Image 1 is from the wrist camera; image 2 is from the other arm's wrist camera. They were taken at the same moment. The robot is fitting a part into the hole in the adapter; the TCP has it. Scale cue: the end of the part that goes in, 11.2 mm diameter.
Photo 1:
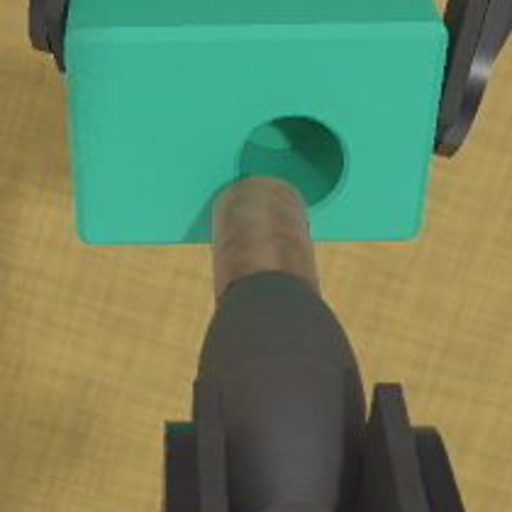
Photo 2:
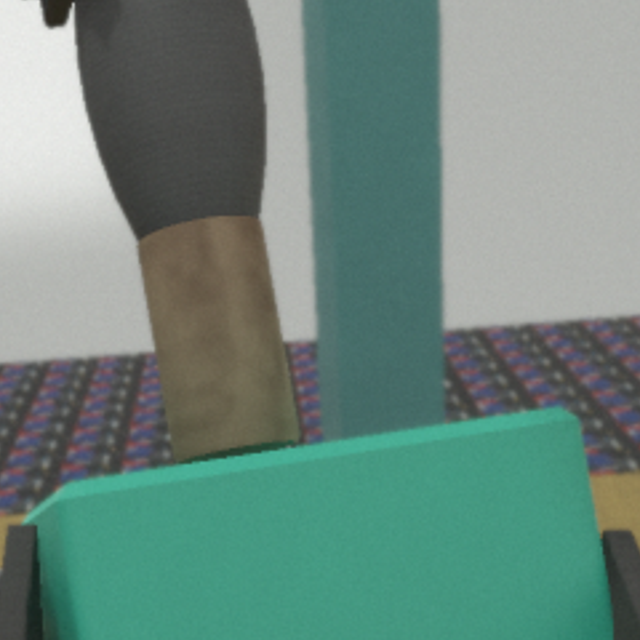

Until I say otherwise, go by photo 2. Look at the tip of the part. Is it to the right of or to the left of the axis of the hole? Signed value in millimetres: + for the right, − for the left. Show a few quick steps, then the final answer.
Tip at (237, 453), hole at (216, 476)
Gap along the axis ≈ 2.1 mm
Pushed straight in, it lands at (241, 477)
Its miss has a component of 25.4 px to the right
Scale that way ≈ 11.74 px/mm
Offset = 25.4 / 11.74 = 2.2 mm
Answer: 2.2
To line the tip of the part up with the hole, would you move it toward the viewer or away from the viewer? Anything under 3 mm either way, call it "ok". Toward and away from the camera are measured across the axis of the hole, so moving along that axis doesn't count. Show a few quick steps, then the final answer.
Photo 2: tip at (237, 453), hole at (216, 476)
Photo 1: tip at (258, 217), hole at (291, 168)
Let g be the gap along the axis, d the offset away from photo 2's camera, and s the offset to the right in photo 2
s ≈ 2.2 mm
In photo 2 it looks 1.7 mm out along the axis: 1.0 g - 0.08 d = 1.7
In photo 1 it looks 4.8 mm out along the axis: 0.48 g + 0.78 d - 0.4 s = 4.8
Solving: g = 2.2 mm, d = 5.9 mm
Answer: Toward
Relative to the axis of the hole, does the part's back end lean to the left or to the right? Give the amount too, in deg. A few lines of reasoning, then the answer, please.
Tip at (237, 453)
30 mm back along its center line: (178, 116)
If it were straight, that would be at (178, 116)
The difference has a component of 0.0 px to the left
At about 11.43 px/mm, that's 0.0 / 11.43 = 0.0 mm
Its back end leans asin(0.0 / 30) = 0° that way
Answer: 0°
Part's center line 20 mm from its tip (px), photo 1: (269, 316)
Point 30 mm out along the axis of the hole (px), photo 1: (316, 320)
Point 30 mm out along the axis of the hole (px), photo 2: (153, 122)
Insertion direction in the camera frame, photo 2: [0.17, 0.98, -0.01]
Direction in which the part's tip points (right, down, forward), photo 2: [0.17, 0.98, -0.01]
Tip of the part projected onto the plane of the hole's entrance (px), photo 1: (257, 207)
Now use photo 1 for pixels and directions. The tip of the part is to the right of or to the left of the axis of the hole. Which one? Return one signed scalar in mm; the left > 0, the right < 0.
4.5
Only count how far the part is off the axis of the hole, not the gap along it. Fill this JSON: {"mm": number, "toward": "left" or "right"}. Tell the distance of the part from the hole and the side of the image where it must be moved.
{"mm": 4.5, "toward": "right"}
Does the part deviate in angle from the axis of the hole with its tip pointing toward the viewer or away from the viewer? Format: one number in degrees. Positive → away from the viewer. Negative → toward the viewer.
0
